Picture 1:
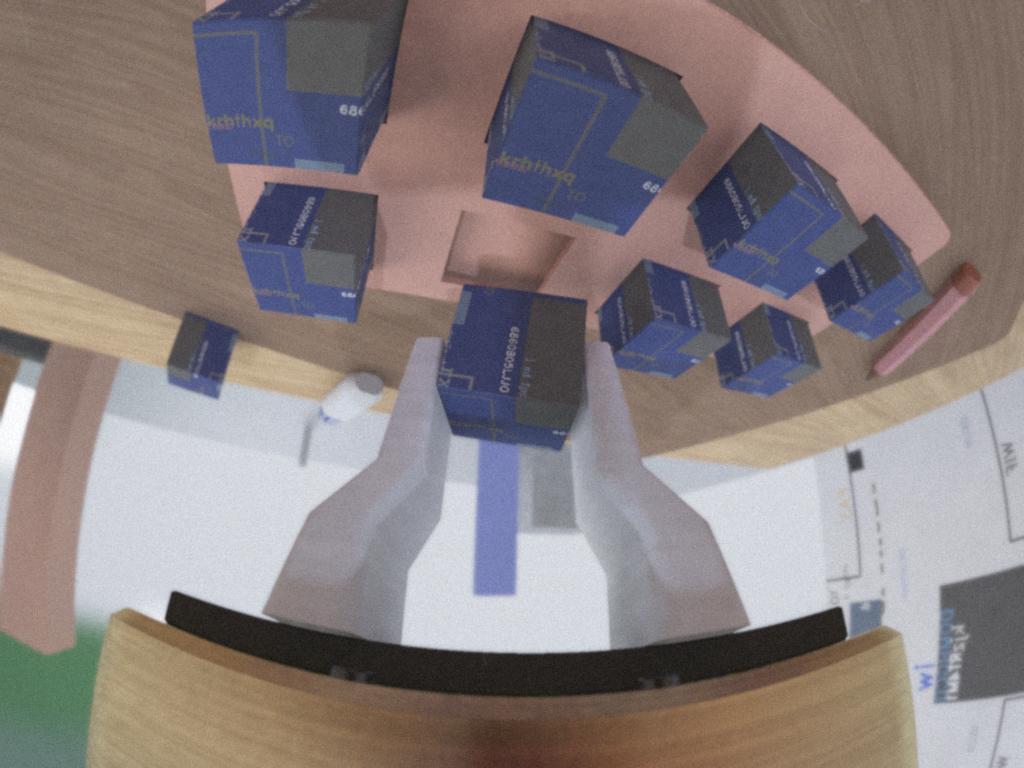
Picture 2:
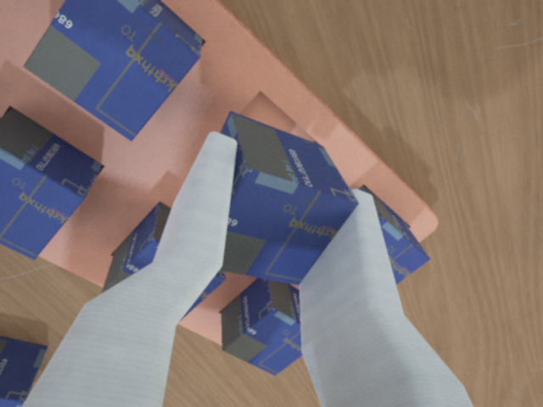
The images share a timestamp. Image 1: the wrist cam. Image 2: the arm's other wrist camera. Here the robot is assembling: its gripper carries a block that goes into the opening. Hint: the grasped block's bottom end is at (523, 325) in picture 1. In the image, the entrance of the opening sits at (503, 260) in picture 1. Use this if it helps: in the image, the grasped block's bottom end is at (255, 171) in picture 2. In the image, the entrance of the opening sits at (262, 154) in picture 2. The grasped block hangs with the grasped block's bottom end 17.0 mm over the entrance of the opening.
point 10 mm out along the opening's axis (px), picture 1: (501, 293)
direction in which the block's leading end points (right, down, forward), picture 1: [0.15, -0.88, 0.45]
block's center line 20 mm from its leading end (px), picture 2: (273, 225)
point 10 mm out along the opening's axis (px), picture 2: (266, 171)
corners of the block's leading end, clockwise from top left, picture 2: (229, 109), (322, 145), (275, 220), (189, 197)
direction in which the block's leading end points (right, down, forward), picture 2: [-0.21, -0.61, 0.76]
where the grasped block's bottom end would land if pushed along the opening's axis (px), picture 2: (250, 142)
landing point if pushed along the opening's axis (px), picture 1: (523, 265)
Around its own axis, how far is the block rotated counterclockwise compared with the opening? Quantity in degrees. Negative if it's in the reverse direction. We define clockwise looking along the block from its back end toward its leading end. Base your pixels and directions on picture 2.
17.0
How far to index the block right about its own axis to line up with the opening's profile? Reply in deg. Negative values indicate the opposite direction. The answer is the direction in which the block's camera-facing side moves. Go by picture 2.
17.0
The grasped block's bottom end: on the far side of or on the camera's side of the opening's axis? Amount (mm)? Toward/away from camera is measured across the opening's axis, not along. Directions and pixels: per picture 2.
camera's side, 4 mm
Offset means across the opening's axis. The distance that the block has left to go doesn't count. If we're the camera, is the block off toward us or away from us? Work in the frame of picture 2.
toward us
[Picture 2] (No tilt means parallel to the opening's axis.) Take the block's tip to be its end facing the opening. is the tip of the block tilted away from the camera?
no
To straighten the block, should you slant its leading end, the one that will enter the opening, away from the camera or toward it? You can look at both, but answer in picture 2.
away
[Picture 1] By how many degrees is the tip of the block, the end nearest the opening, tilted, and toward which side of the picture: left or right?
7.5° to the right
